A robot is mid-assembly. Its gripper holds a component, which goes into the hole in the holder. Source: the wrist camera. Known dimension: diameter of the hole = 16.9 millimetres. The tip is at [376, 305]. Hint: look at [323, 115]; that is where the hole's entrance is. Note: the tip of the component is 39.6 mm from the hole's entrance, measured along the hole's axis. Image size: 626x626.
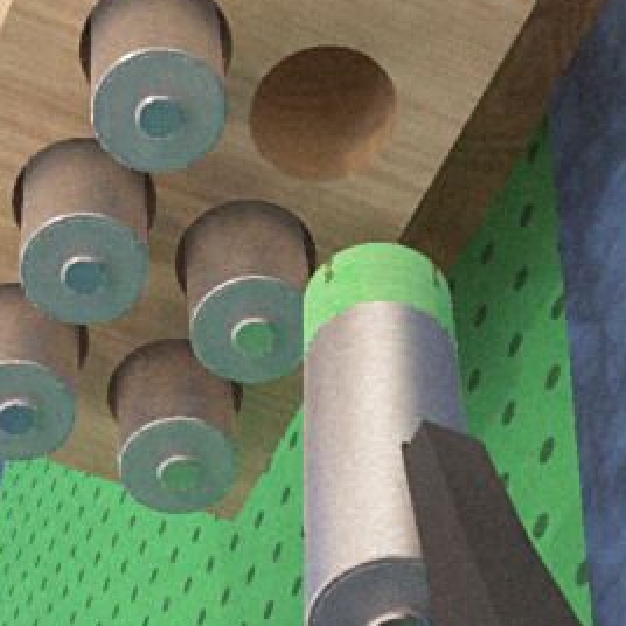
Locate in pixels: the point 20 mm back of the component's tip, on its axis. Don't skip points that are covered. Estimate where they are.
[383, 418]
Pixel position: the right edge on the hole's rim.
[397, 98]
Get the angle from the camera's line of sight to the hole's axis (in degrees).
27.3
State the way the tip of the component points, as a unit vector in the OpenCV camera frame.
[0.08, -0.60, 0.80]
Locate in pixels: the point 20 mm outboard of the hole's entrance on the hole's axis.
[340, 202]
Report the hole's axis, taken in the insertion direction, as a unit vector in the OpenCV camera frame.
[0.00, -0.62, 0.78]
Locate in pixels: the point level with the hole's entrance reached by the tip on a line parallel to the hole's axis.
[338, 119]
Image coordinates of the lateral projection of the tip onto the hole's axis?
[359, 301]
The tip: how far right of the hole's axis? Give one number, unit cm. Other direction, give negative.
0.15
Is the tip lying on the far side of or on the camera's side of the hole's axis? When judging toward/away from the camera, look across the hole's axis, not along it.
Far side
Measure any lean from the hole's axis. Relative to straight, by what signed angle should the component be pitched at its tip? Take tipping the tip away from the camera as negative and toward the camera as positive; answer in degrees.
+2.8°
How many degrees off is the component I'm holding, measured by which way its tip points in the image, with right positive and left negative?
4.0°
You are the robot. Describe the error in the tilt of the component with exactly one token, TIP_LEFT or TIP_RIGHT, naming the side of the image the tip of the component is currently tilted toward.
TIP_RIGHT
